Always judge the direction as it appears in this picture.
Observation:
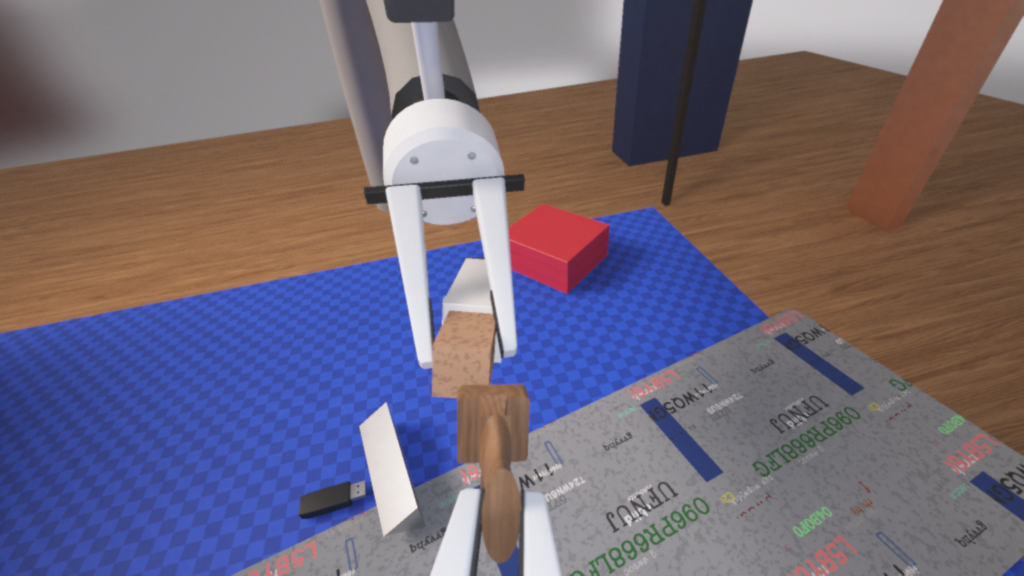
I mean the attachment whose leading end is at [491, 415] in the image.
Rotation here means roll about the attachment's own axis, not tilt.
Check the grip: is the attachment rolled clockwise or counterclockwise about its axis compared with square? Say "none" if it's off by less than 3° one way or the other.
none
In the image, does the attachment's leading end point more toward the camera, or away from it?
away
